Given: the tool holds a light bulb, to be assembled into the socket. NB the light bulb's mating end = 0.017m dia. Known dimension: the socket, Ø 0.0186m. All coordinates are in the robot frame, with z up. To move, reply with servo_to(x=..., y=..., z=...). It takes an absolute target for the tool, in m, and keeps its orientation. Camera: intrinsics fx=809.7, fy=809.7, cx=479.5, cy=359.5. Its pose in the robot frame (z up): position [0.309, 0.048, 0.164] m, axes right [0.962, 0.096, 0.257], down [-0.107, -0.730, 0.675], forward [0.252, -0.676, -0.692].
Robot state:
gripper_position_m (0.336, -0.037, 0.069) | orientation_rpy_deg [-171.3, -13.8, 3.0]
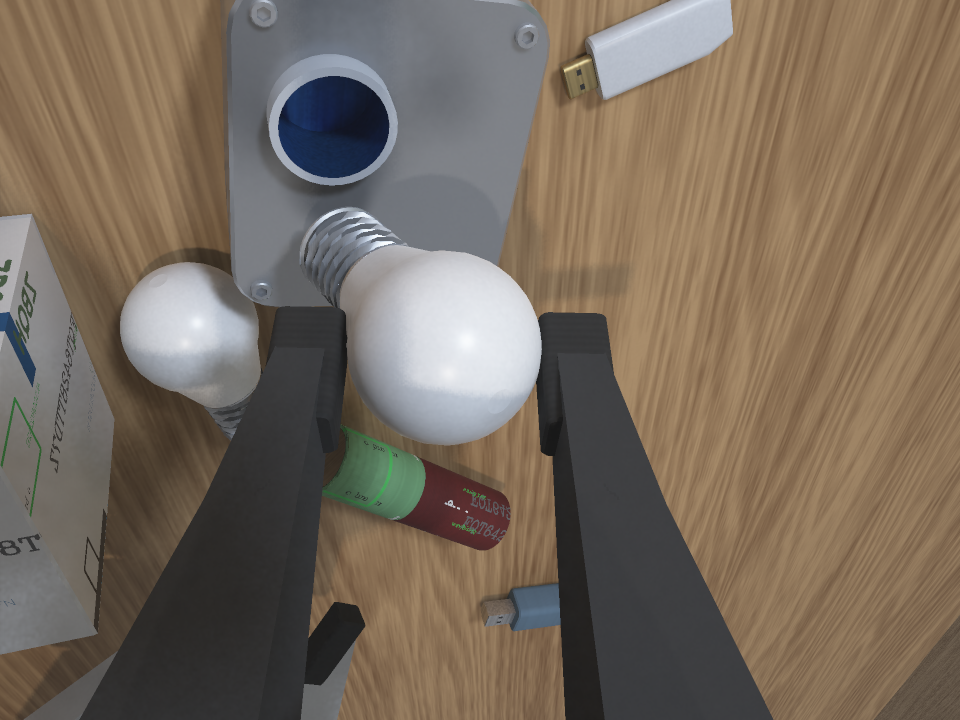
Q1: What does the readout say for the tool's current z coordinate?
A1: 0.069 m
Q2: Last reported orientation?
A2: [-171.3, -13.8, 3.0]
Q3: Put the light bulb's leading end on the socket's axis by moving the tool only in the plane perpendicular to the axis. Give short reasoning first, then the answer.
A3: Now at (0.336, -0.037, 0.069)
Move by (0.000, 0.021, 0.000)
x: 0.336 + 0.000 = 0.336
y: -0.037 + 0.021 = -0.016
z: 0.069 + 0.000 = 0.069
Answer: servo_to(x=0.336, y=-0.016, z=0.069)
